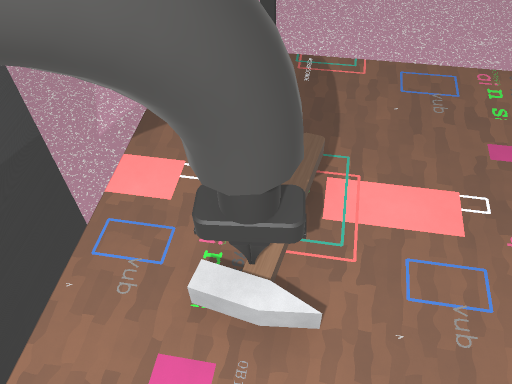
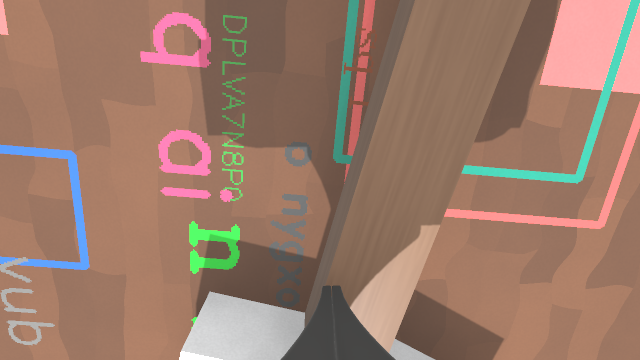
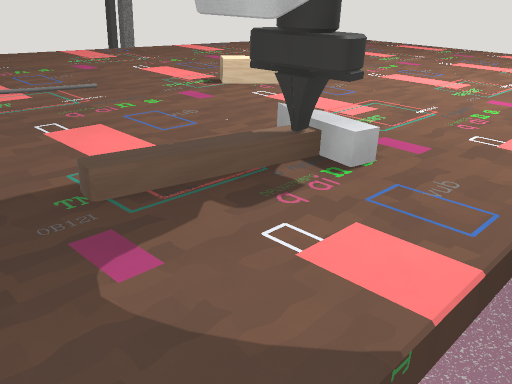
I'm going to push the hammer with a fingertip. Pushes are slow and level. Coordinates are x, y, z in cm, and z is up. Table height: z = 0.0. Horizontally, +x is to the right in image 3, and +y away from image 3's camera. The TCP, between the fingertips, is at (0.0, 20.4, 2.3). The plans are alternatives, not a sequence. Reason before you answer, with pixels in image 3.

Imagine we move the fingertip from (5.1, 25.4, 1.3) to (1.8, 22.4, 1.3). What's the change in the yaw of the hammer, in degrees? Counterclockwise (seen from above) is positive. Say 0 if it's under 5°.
Center of mass: (315, 135)
Path: (351, 127) to (319, 135)
Looking along the push, its line passes 0.1 cm left of the center of mass.
That leaves almost no lever to turn it.
Answer: 0

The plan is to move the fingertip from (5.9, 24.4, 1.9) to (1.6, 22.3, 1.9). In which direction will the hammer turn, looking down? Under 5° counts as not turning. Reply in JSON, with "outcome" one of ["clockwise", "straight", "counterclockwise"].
Center of mass: (315, 135)
Path: (364, 125) to (317, 129)
The line of the push goes through the center of mass.
That leaves almost no lever to turn it.
Answer: {"outcome": "straight"}

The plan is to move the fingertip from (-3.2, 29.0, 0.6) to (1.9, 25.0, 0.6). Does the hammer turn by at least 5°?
Center of mass: (315, 135)
Path: (258, 123) to (316, 136)
Looking along the push, its line passes 2.4 cm left of the center of mass.
Pushing on the left turns it clockwise.
Answer: Yes
